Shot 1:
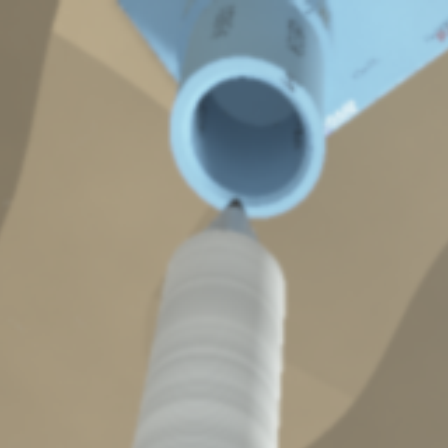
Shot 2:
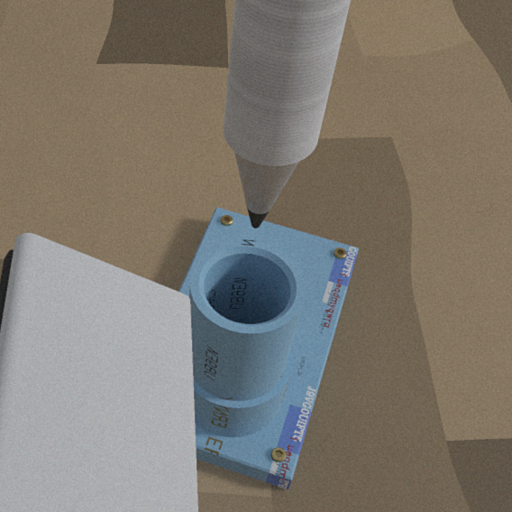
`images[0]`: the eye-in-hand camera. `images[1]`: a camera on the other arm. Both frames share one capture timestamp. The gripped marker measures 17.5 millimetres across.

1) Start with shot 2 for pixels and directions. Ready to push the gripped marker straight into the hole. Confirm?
Yes. It's lined up and straight, so slide it straight in.
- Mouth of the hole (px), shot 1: [248, 142]
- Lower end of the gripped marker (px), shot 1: [236, 203]
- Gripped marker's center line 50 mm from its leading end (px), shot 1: [214, 384]
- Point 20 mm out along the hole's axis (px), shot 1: [241, 196]
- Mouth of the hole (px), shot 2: [247, 284]
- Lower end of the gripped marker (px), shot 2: [255, 225]
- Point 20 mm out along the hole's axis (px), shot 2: [257, 229]
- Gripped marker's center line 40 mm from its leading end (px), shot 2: [281, 66]
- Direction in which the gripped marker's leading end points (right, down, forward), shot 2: [-0.05, 0.55, 0.83]
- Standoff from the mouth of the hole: 22.0 mm
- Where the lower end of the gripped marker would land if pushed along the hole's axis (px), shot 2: [245, 286]
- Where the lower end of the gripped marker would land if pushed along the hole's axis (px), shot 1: [243, 143]
